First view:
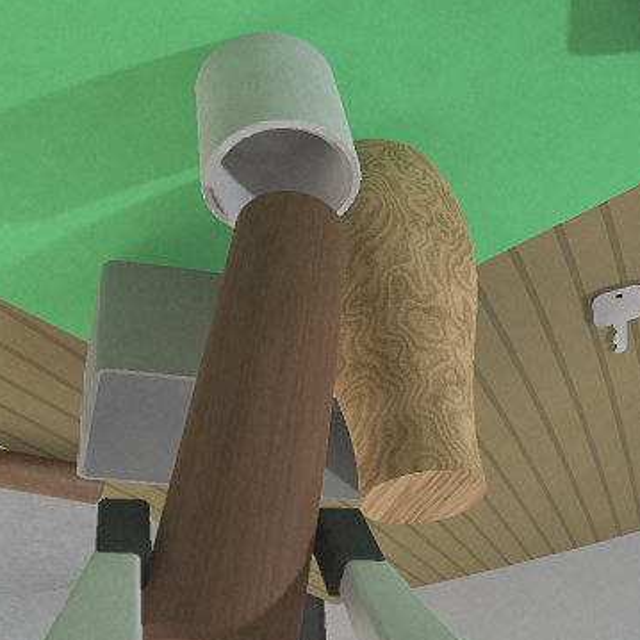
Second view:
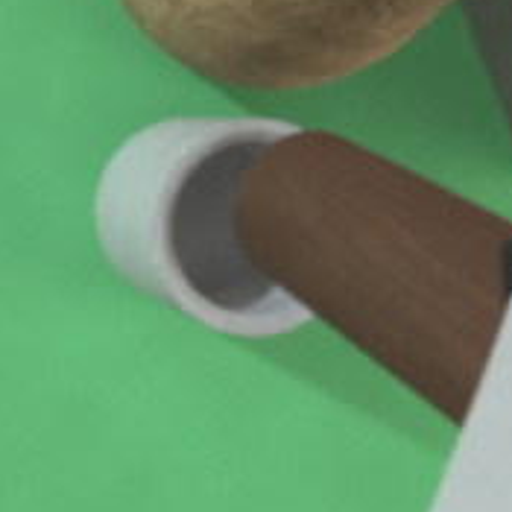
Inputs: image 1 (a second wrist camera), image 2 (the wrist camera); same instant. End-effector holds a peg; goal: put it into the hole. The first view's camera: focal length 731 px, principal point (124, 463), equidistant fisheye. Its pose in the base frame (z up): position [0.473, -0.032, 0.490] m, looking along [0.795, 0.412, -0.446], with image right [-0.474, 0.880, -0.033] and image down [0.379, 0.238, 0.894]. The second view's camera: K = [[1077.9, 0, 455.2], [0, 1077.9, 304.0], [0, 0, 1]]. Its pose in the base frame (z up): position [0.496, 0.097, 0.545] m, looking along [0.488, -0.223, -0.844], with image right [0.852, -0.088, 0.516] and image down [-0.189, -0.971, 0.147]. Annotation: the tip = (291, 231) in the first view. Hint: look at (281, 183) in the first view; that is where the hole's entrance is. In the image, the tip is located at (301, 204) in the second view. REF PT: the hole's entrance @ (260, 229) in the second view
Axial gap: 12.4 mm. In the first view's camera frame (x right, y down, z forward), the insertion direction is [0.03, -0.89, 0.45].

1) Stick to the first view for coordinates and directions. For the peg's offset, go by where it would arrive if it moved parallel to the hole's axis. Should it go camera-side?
Yes.

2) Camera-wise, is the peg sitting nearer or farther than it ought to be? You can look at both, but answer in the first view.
farther

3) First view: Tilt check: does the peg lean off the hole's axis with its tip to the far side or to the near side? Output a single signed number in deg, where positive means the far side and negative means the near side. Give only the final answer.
7

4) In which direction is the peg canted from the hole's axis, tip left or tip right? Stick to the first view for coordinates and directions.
right

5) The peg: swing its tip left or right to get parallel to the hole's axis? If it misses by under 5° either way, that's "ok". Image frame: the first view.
left
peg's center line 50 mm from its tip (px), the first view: (268, 368)
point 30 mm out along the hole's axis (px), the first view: (293, 261)
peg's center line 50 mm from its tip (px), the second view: (439, 291)
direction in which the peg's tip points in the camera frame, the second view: [-0.56, -0.35, 0.75]
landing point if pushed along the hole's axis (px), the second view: (278, 200)
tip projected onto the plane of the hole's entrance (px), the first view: (286, 201)
